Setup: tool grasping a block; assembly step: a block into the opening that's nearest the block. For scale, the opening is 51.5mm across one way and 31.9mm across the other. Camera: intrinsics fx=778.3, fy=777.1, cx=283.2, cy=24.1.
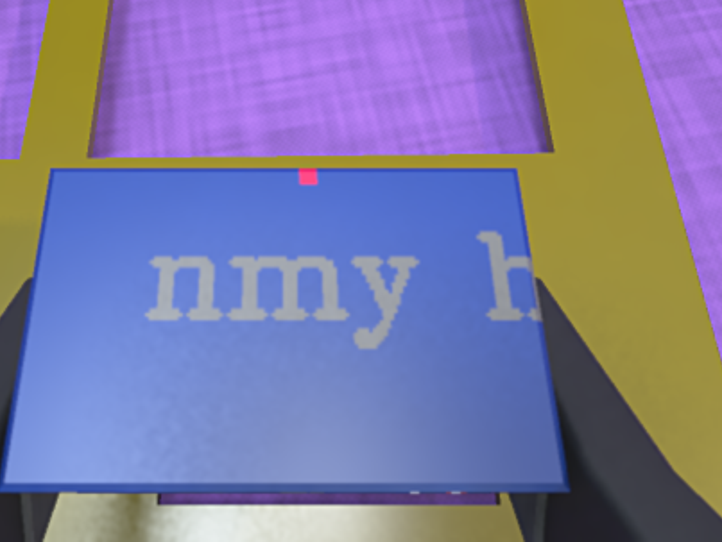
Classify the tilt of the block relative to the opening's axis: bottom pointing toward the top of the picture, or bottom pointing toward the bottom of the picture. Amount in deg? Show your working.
Bottom at (283, 386)
50 mm back along its center line: (283, 328)
If it were straight, that would be at (270, 325)
The difference has a component of 3.4 px toward the bottom of the picture
At about 10.21 px/mm, that's 3.4 / 10.21 = 0.3 mm
Its back end leans asin(0.3 / 50) = 0° that way
Final answer: 0°
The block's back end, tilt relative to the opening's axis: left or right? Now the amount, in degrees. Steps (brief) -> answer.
Bottom at (283, 386)
50 mm back along its center line: (283, 328)
If it were straight, that would be at (270, 325)
The difference has a component of 13.4 px right
At about 9.68 px/mm, that's 13.4 / 9.68 = 1.4 mm
Its back end leans asin(1.4 / 50) = 2° that way, so its bottom points left
Final answer: right, 2°
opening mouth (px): (324, 388)
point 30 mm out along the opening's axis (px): (329, 359)
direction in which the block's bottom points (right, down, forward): [0.00, 0.52, 0.85]
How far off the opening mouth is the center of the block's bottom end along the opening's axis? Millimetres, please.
Unclear when looking along the axis: about 0 to 13 mm. A look from the side would help.
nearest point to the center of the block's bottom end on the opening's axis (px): (325, 387)
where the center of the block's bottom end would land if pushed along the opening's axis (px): (284, 388)
